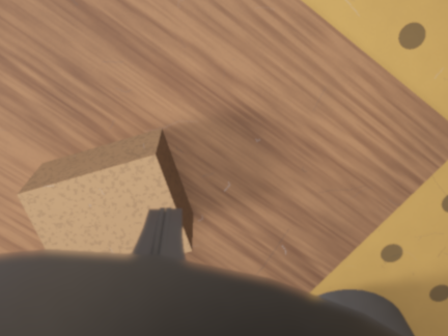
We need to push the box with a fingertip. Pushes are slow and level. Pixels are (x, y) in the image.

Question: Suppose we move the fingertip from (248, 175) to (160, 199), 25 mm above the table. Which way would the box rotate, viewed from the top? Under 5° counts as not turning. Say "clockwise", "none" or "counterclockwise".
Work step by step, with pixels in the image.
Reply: In the image, it goes mostly left.
The center of mass is at (113, 205). Projected to the push's height, it's at (110, 213).
The push's line passes through the center of mass.
Pushing left, through the center of mass, slides it with almost no turn.
Answer: none
